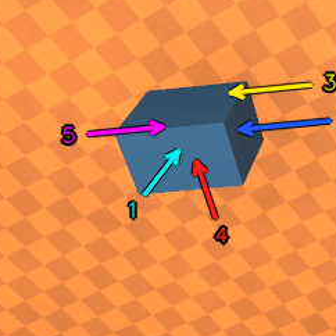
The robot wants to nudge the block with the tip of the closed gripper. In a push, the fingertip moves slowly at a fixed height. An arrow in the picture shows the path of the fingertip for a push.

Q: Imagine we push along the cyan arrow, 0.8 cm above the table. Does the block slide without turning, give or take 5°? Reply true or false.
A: false
